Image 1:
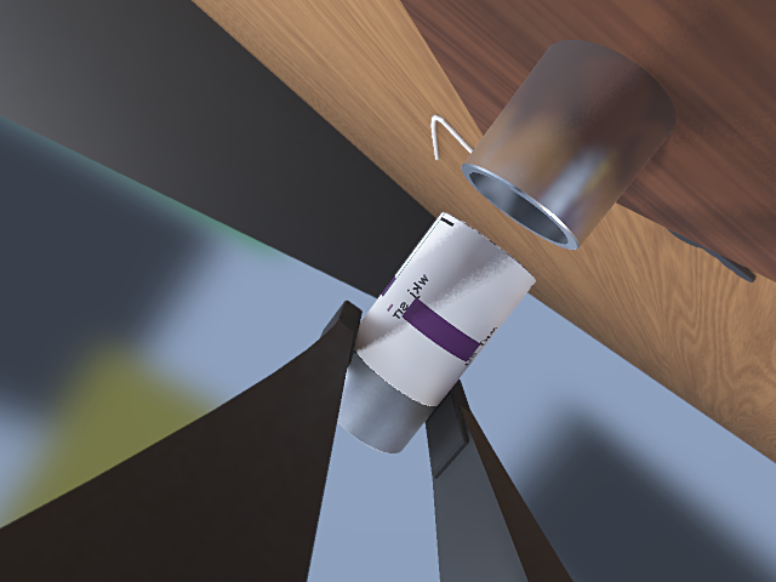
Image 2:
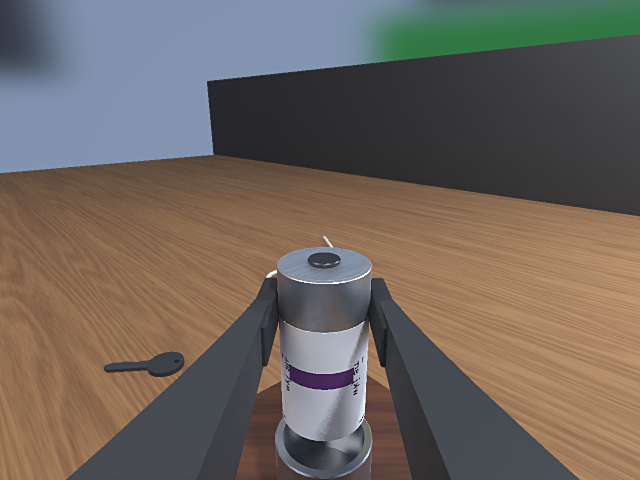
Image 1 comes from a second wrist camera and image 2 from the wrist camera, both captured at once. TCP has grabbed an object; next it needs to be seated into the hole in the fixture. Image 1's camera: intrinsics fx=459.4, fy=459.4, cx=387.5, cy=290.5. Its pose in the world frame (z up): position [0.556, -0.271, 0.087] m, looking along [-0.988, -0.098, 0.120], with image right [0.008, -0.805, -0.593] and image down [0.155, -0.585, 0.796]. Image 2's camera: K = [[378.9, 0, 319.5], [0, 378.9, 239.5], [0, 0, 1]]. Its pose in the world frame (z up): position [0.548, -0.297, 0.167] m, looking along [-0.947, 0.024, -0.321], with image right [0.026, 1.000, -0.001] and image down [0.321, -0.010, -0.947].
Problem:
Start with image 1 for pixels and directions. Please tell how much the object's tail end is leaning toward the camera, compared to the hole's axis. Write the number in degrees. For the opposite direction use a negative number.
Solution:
0
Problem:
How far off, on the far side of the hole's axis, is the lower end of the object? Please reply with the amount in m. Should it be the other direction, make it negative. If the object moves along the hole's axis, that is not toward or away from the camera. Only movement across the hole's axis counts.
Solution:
0.0000
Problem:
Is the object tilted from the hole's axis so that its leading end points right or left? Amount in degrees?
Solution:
0 degrees
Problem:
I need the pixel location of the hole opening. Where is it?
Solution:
x=517, y=208
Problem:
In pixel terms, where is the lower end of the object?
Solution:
x=488, y=245
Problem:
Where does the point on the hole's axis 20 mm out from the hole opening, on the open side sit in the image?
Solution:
x=462, y=280
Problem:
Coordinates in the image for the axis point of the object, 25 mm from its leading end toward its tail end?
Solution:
x=422, y=332
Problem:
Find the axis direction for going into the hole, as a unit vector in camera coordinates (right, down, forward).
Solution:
[0.59, -0.80, -0.12]
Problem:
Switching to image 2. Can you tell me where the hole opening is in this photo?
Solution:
x=323, y=433
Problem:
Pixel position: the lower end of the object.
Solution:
x=323, y=408
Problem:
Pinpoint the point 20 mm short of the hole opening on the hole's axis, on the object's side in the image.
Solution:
x=323, y=382
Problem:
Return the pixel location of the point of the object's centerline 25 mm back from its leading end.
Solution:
x=323, y=340
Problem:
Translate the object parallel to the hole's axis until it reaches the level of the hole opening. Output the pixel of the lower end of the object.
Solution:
x=323, y=433
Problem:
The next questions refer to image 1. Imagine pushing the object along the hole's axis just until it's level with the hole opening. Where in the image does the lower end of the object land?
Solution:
x=517, y=208
